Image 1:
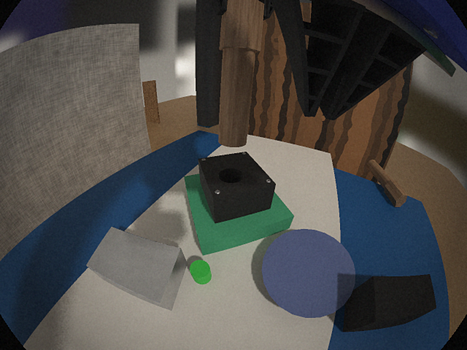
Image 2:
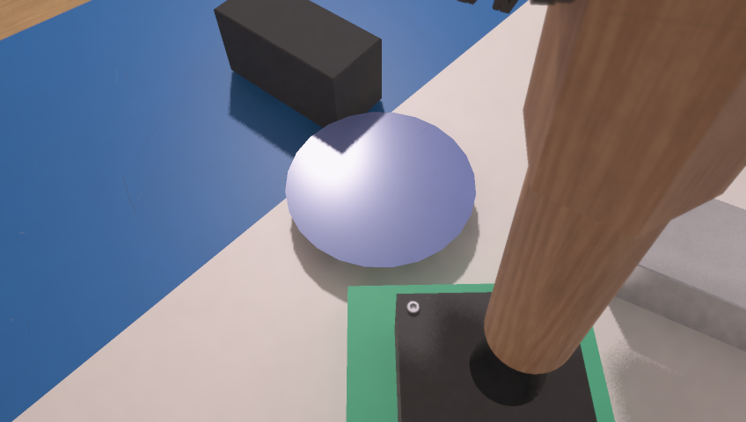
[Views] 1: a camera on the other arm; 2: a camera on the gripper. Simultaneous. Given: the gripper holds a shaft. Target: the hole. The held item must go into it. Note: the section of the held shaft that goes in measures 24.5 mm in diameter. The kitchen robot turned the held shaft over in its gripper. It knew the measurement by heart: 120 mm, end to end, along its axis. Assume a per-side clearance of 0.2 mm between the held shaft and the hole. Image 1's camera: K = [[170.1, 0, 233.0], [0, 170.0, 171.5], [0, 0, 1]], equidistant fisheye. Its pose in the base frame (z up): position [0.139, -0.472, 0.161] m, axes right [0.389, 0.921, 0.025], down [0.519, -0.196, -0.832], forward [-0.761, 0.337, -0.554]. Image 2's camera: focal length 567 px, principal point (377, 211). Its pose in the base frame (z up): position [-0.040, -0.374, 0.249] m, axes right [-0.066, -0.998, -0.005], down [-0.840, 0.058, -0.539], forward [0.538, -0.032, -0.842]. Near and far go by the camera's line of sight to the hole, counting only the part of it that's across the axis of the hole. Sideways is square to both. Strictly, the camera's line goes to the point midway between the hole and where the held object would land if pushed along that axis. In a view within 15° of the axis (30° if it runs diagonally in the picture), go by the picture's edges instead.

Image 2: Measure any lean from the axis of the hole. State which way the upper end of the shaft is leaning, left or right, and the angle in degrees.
Left, 2 degrees
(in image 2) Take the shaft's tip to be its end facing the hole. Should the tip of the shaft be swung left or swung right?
It should be swung left.
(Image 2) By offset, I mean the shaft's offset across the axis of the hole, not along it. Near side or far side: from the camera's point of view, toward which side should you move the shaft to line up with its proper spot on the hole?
Far side
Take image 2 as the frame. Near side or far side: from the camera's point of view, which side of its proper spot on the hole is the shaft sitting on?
Near side
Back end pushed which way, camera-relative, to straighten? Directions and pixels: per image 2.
Away from the camera.
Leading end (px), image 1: (232, 141)
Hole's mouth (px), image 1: (231, 175)
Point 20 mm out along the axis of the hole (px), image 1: (231, 157)
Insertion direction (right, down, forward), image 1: [-0.03, 0.83, 0.55]
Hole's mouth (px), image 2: (507, 366)
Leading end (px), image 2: (529, 329)
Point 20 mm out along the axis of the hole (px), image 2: (520, 346)
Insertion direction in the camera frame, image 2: [0.00, 0.54, 0.84]
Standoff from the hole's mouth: 35 mm
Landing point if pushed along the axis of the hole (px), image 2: (505, 368)
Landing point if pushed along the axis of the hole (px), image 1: (231, 174)
